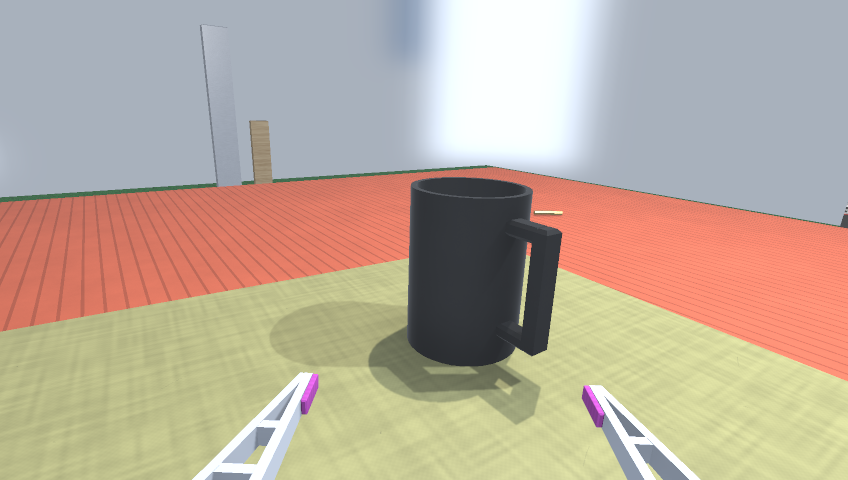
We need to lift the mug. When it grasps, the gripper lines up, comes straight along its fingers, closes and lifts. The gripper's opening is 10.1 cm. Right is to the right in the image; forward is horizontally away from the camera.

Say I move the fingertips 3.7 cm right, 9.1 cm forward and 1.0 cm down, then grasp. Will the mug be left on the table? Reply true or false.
false

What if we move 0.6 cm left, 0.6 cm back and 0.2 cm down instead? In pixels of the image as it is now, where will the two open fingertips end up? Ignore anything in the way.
[300, 392] and [571, 404]

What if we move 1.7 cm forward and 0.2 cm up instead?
[328, 351] and [568, 361]

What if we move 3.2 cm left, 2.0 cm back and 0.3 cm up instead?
[211, 404] and [510, 418]

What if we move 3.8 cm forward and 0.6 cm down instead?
[338, 342] and [552, 351]
